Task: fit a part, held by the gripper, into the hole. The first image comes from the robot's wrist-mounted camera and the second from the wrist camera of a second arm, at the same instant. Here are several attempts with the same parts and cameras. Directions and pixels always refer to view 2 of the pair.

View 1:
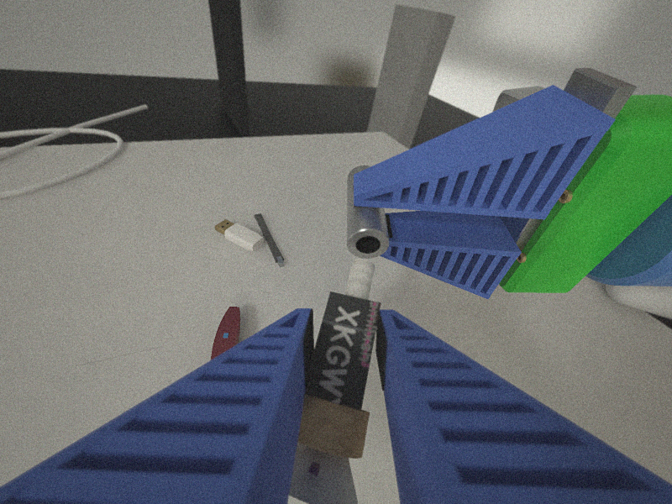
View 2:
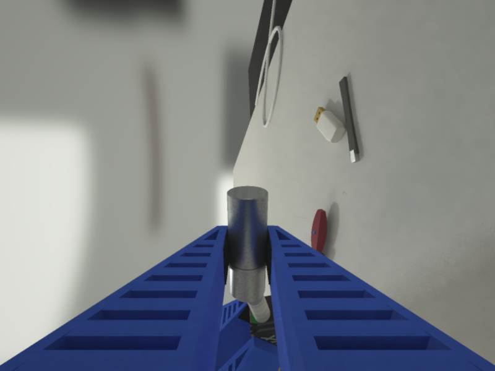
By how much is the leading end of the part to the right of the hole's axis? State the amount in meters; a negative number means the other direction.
+0.0036

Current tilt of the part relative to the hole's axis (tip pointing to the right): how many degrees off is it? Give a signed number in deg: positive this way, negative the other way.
-15

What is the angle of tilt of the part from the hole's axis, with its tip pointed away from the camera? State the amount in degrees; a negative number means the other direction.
-14
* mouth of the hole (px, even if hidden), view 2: [247, 287]
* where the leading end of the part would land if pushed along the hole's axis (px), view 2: [254, 285]
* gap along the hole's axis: 0.0071 m

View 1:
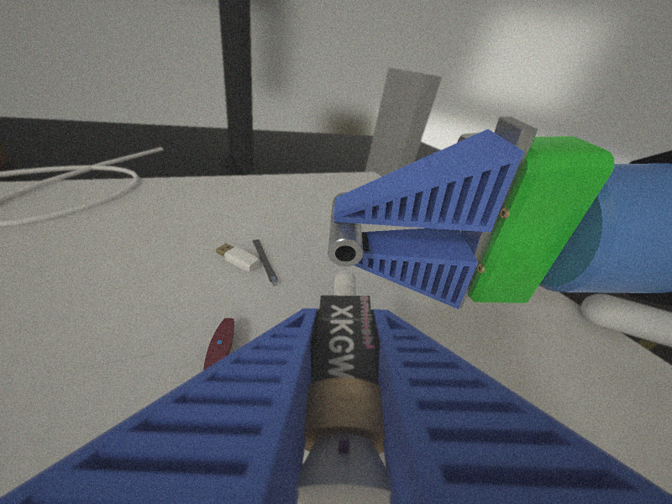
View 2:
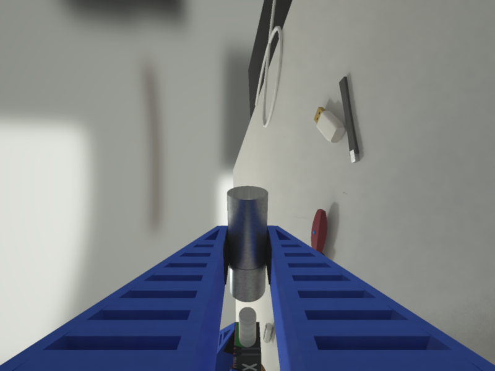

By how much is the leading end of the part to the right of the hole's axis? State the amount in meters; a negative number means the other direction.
0.0000

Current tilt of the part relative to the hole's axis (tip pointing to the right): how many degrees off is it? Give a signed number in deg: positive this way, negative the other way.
0

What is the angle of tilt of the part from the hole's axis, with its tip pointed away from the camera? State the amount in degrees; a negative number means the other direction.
0
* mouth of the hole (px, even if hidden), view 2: [247, 287]
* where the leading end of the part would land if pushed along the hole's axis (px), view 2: [247, 287]
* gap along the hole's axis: 0.0166 m

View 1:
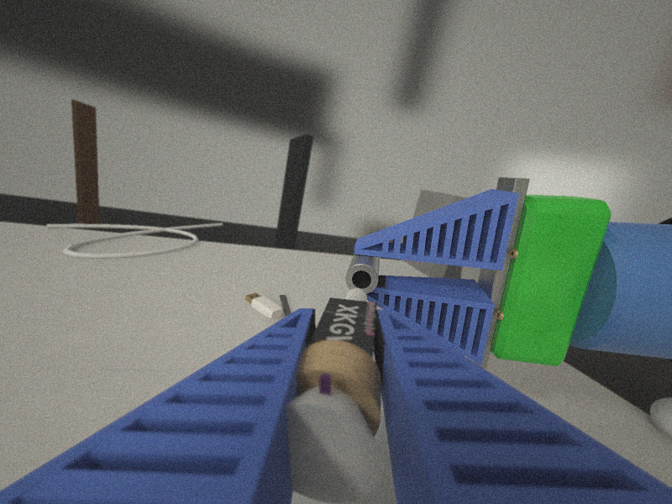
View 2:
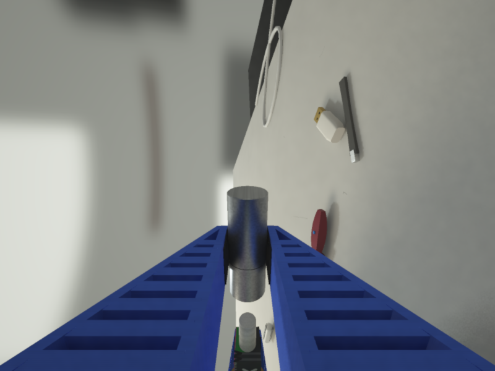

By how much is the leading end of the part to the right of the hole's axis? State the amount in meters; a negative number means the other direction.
0.0000

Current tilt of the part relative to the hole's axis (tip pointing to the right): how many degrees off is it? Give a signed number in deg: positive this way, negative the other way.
0

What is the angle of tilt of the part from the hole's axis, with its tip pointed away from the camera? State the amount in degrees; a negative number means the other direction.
0
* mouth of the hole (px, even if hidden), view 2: [247, 287]
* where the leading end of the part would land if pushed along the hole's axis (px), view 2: [247, 287]
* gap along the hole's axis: 0.0206 m
